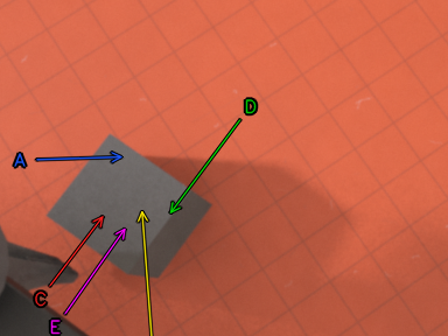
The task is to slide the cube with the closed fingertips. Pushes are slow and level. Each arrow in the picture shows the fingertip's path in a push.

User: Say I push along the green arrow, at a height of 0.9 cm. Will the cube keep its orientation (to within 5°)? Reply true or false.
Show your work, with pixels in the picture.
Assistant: The push goes from (240, 119) to (171, 212).
In the picture, it goes mostly down.
The center of mass is at (135, 209). Projected to the push's height, it's at (143, 213).
The push's line passes right of the center of mass.
Pushing down, right of the center of mass, turns it clockwise.
Answer: false
